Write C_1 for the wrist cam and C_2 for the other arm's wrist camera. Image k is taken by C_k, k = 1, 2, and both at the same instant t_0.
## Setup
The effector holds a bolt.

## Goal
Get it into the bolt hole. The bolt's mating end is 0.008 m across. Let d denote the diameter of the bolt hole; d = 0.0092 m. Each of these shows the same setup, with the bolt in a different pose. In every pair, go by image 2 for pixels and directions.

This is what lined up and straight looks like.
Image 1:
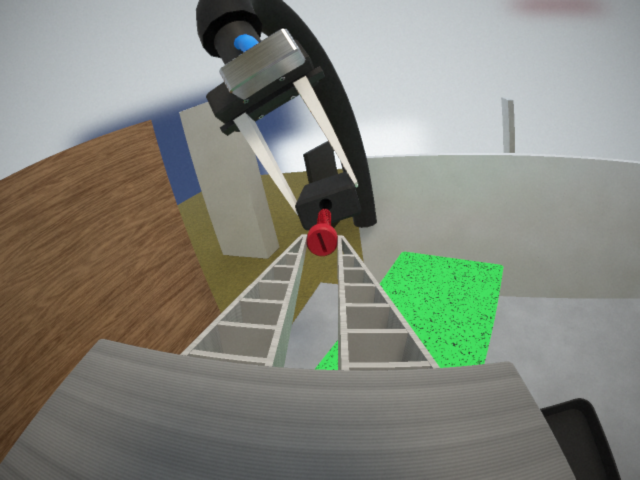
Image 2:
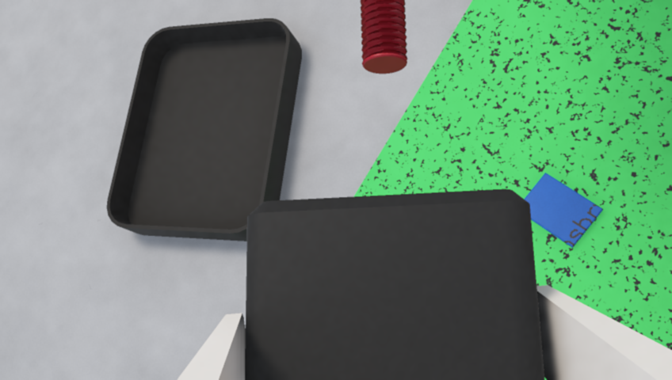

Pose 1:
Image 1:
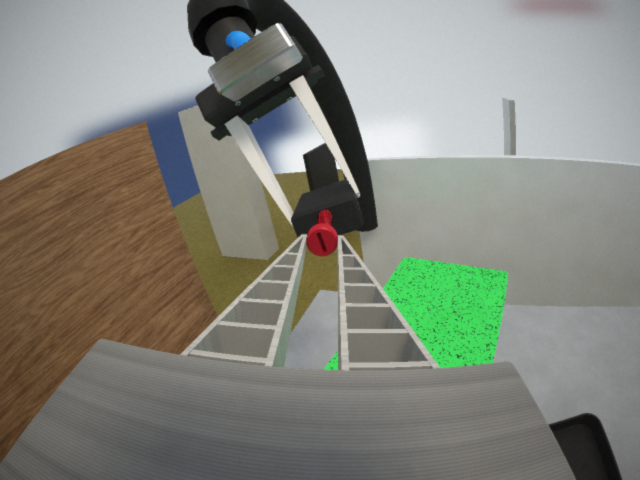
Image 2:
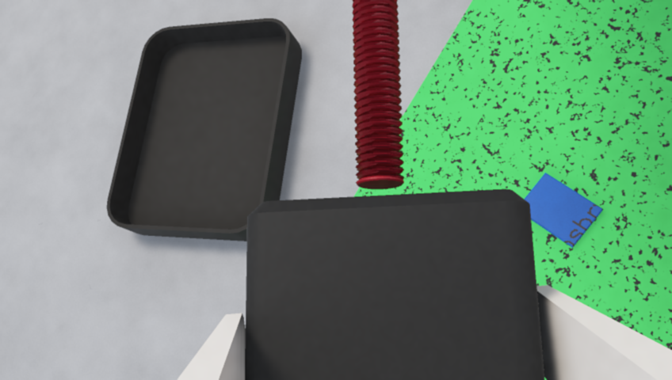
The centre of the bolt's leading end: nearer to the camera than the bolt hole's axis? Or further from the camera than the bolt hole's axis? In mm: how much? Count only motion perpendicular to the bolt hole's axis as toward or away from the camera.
2.1 mm nearer
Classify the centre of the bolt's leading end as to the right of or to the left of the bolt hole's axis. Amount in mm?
1.4 mm left
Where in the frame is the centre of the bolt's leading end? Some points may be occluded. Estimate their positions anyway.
x=380, y=184
